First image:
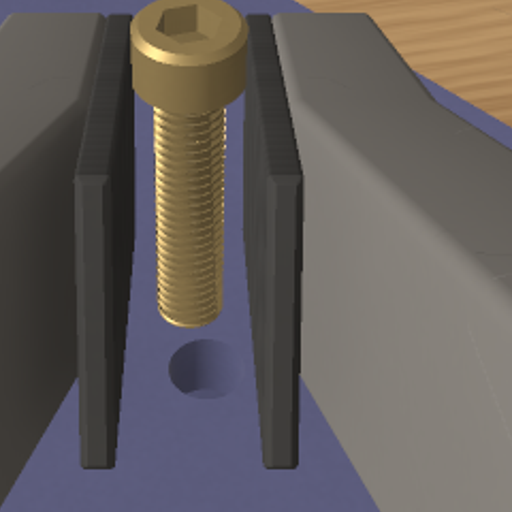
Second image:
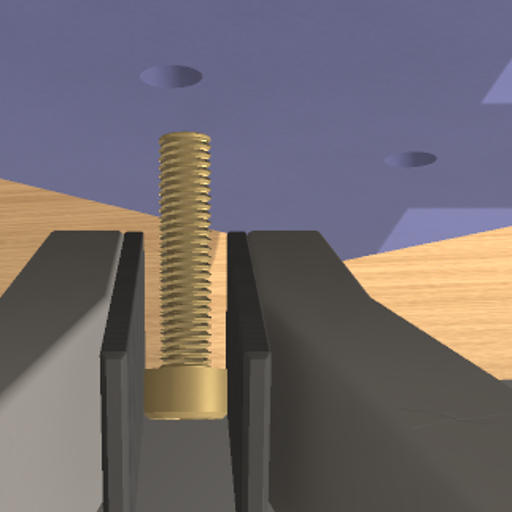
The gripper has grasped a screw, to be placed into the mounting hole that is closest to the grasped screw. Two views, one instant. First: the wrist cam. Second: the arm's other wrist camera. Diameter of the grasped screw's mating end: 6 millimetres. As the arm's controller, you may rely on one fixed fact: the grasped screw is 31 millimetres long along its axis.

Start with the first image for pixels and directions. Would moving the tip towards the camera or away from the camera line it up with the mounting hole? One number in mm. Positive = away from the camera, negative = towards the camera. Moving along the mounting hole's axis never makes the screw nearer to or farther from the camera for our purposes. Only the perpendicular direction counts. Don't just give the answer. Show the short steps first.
The first image: tip at x=189, y=306, mounting hole at x=206, y=368
The second image: tip at x=184, y=137, mounting hole at x=171, y=76
Let g be the gap along the axis, d the offset away from the first image's camera, and s the offset to the right in the first image
s ≈ -1.5 mm
In the first image it looks 5.6 mm out along the axis: 0.62 g + 0.78 d + 0.01 s = 5.6
In the second image it looks 6.7 mm out along the axis: 0.93 g + 0.36 d = 6.7
Solving: g = 6.4 mm, d = 2.1 mm
Answer: -2.1
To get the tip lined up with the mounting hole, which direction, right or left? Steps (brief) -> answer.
Tip at x=189, y=306, mounting hole at x=206, y=368
Gap along the axis ≈ 6.3 mm
Pushed straight in, it lands at x=189, y=351
Its miss has a component of 16.7 px left
Scale that way ≈ 10.88 px/mm
Offset = 16.7 / 10.88 = 1.5 mm
Answer: Right
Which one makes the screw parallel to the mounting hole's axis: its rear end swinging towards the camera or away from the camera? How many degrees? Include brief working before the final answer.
If it were straight, the screw would be seen about 41° from end-on
It's seen about 44° from end-on
Its rear end leans 44 - 41 = 3° away from the camera, so its tip points towards the camera
Answer: 3° towards
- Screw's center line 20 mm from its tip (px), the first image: x=189, y=135
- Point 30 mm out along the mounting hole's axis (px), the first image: x=209, y=131
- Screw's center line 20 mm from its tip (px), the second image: x=185, y=315
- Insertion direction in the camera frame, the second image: [0.00, -0.99, 0.17]
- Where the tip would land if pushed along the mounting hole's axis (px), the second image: x=184, y=83
